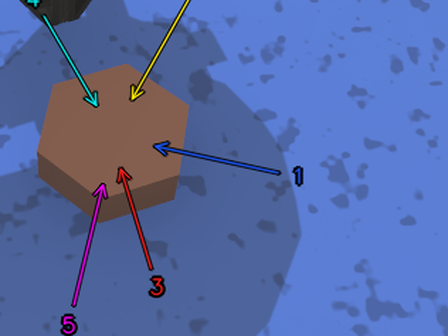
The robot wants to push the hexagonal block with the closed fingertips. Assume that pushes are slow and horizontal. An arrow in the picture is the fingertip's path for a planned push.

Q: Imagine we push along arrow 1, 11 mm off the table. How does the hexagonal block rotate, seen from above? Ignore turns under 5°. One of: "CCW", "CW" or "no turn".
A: no turn
